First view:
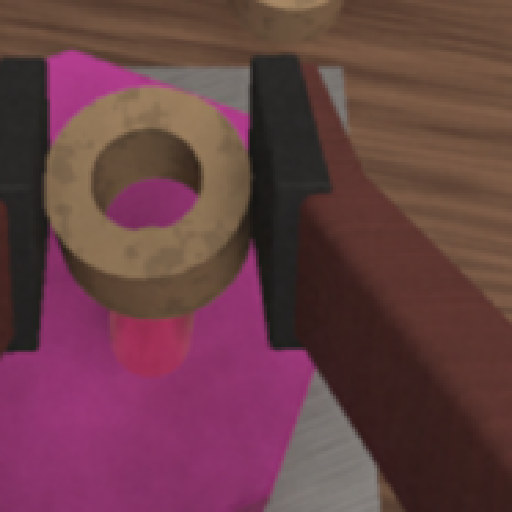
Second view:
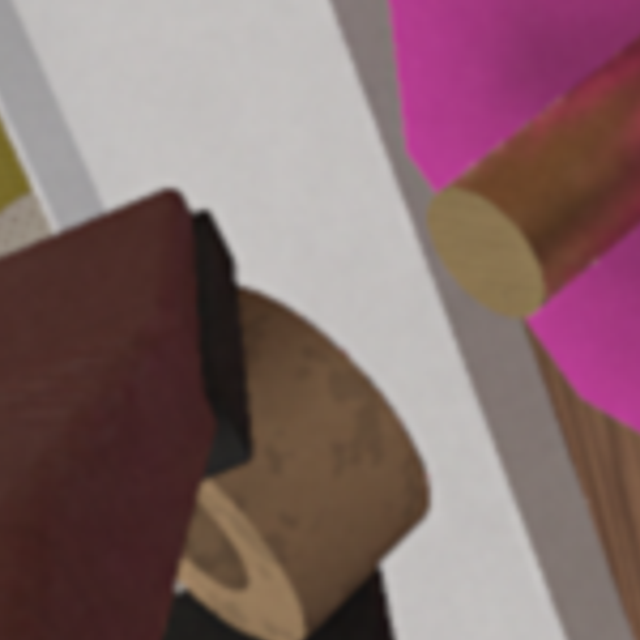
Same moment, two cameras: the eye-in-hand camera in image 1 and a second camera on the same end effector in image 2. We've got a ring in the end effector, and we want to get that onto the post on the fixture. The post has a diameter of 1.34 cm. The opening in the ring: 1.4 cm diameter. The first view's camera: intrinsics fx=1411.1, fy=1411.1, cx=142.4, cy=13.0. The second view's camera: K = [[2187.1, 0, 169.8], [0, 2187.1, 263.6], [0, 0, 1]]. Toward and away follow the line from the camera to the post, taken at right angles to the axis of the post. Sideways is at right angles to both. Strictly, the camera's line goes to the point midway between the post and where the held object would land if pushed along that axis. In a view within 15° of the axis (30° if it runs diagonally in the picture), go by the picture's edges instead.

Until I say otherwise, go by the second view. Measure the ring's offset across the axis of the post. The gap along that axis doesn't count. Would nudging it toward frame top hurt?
No
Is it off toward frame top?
No
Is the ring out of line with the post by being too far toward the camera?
Yes
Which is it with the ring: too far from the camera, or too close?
Too close to the camera, 1.6 mm.
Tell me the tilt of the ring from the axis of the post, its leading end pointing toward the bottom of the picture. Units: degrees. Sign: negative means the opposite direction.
-3.8
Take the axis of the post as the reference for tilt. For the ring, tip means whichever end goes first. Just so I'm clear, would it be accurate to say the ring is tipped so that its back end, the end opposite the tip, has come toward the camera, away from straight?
No
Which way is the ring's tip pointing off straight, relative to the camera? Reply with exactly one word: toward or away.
toward
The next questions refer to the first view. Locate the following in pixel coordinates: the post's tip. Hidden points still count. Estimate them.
(153, 270)
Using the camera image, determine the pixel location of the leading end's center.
(156, 226)
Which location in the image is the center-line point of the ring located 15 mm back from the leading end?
(146, 179)
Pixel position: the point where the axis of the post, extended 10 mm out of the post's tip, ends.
(154, 246)
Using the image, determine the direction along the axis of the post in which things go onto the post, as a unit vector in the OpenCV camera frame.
[-0.01, 0.49, 0.87]
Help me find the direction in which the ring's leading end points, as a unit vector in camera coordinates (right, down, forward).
[0.09, 0.52, 0.85]
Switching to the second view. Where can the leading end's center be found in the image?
(314, 404)
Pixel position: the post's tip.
(484, 253)
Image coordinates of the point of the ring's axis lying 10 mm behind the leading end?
(229, 484)
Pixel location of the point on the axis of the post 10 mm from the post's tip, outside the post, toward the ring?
(405, 317)
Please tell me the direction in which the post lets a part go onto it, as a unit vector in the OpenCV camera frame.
[0.73, -0.54, 0.42]
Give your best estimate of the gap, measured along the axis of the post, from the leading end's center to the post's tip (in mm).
22.6 mm
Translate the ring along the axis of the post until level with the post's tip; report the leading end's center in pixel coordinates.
(498, 256)
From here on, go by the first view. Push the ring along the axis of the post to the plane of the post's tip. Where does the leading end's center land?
(153, 282)
